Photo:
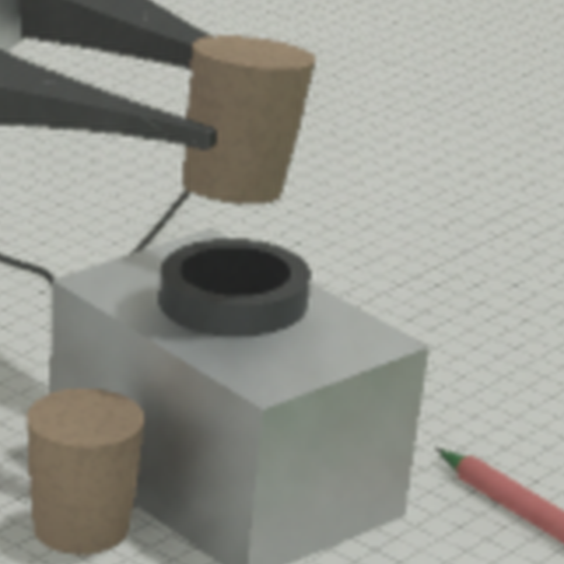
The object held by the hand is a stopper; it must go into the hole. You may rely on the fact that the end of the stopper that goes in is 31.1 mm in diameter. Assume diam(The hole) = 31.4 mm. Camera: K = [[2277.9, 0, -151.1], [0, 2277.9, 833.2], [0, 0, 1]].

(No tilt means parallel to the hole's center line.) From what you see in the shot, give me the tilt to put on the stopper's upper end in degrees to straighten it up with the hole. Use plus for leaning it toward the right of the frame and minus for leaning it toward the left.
-5°
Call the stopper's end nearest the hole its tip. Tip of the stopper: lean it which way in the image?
Right
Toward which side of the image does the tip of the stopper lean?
Left
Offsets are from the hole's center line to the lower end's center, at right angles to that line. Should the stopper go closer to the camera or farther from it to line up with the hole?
Farther
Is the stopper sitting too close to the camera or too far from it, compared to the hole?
Too close
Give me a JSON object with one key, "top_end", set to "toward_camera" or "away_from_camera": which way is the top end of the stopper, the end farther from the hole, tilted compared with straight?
{"top_end": "away_from_camera"}
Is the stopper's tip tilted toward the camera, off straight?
Yes.
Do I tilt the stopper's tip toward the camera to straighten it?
No.
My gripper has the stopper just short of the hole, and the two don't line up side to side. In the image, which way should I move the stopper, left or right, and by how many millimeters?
Right, 2.9 mm
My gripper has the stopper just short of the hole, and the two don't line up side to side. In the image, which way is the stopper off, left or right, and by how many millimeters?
Left, 2.9 mm
